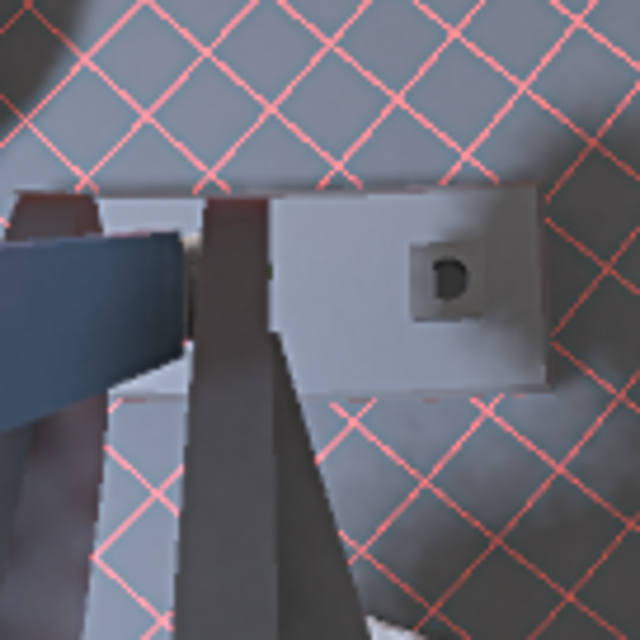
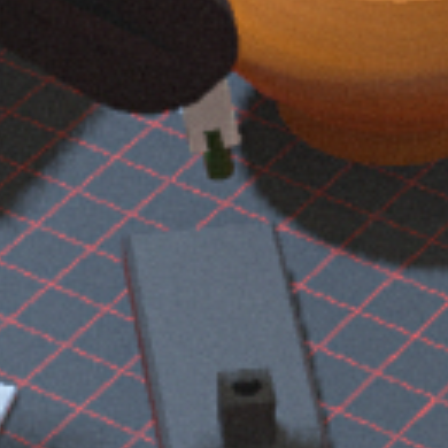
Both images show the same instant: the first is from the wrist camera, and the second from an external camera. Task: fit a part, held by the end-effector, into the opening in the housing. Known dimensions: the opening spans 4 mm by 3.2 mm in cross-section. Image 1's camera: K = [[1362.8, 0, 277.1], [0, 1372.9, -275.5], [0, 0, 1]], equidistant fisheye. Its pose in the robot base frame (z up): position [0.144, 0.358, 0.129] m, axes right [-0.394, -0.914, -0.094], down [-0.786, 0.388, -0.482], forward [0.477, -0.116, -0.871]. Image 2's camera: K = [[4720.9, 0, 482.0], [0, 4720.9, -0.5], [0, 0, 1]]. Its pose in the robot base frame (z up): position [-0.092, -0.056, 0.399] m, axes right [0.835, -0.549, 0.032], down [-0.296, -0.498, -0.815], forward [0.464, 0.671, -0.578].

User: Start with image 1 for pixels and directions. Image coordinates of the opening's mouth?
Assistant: x=447, y=279

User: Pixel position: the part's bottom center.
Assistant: x=249, y=270

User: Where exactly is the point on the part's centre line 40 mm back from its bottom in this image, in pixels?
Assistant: x=61, y=319

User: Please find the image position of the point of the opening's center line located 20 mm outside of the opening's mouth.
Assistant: x=453, y=254

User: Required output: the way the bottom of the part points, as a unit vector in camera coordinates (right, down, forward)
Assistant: [0.21, 0.32, 0.93]

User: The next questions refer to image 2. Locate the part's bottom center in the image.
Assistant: x=221, y=173

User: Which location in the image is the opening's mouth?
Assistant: x=246, y=386

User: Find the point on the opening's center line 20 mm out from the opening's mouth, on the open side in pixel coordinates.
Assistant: x=247, y=266

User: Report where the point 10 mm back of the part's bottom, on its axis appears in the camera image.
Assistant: x=207, y=108

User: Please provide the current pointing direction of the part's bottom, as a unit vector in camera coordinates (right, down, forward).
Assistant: [0.16, 0.85, 0.50]

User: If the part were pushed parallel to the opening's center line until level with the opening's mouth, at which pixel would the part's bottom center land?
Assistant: x=221, y=312

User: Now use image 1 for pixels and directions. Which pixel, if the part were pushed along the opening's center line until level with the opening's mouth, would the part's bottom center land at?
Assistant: x=278, y=297

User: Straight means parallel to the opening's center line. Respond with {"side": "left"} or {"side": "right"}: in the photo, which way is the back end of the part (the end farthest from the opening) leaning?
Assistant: {"side": "left"}

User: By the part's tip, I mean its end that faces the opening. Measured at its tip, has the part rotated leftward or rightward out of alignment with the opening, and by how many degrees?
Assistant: Rightward, 7°

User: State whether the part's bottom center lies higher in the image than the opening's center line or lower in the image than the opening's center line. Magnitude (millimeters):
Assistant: Lower, 1 mm

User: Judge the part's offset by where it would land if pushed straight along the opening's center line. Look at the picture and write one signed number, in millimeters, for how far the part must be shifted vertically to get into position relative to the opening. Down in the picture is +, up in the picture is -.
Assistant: -1 mm

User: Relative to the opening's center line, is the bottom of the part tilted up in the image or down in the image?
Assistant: Up

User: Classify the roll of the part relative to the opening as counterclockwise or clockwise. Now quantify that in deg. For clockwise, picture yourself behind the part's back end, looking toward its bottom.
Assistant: Hard to tell from this view: somewhere between 12° clockwise and 16° counterclockwise. I'd look again from closer, or from another side.

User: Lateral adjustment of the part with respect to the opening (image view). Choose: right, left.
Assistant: Right

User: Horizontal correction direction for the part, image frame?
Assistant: right

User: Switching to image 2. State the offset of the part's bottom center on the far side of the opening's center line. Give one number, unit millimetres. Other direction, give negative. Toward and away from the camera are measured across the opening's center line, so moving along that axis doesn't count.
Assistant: 15

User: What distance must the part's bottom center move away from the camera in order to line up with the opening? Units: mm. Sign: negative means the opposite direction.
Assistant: -15
